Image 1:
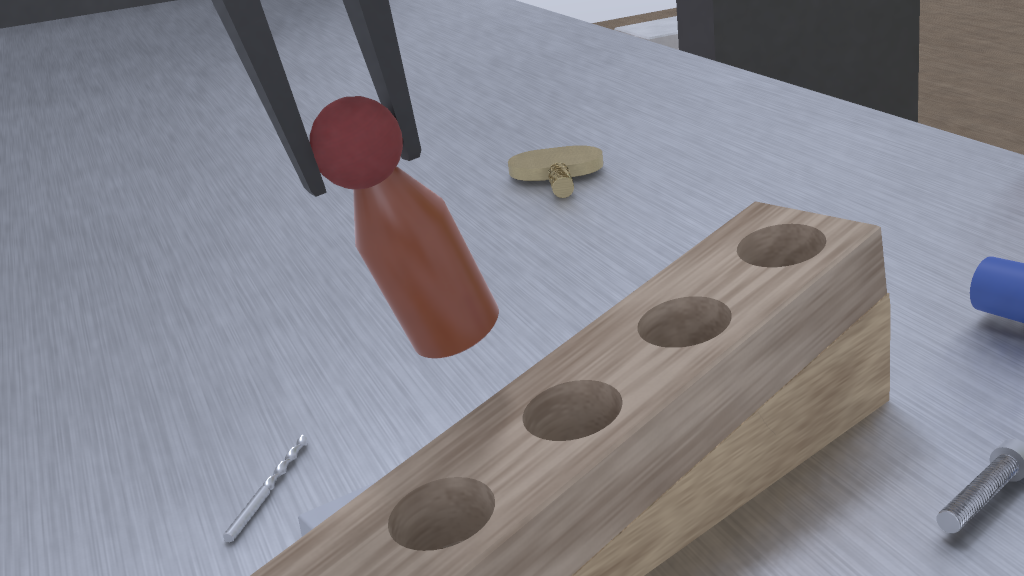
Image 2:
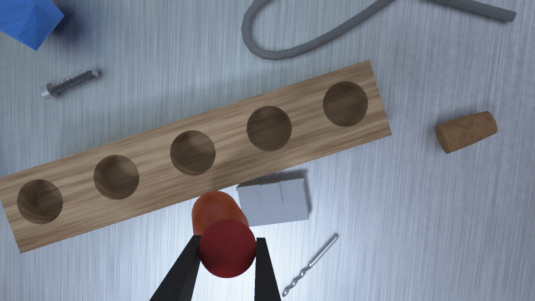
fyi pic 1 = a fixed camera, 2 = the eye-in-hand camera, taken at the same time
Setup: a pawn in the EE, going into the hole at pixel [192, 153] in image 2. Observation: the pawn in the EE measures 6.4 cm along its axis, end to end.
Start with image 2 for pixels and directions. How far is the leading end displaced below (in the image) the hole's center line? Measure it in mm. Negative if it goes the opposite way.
28.2
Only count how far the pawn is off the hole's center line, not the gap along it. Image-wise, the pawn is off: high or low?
Low
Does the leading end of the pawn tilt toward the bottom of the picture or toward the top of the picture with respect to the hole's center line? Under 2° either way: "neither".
neither
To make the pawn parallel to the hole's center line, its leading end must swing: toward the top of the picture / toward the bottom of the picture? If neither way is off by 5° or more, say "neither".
neither
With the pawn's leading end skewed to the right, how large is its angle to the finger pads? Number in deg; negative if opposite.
-11
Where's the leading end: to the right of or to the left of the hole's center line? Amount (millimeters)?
Right, 13.1 mm
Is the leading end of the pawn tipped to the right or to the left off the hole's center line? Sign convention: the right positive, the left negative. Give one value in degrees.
-11
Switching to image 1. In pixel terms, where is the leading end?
(456, 328)
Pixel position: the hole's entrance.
(572, 409)
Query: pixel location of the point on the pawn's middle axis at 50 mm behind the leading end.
(364, 157)
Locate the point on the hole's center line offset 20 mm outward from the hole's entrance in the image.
(554, 337)
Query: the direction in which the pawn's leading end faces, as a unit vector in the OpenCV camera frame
[0.39, 0.77, 0.51]
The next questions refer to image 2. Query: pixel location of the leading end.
(215, 213)
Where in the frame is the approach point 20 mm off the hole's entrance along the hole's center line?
(185, 156)
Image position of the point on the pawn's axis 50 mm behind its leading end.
(226, 244)
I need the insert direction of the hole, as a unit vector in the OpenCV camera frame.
[-0.02, -0.06, 1.00]
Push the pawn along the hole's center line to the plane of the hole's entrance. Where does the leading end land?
(218, 206)
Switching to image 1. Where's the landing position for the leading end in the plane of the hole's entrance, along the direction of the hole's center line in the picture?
(472, 382)
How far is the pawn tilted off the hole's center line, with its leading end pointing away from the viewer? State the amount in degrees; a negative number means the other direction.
3
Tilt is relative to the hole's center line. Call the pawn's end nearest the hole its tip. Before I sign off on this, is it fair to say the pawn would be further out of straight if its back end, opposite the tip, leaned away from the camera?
No
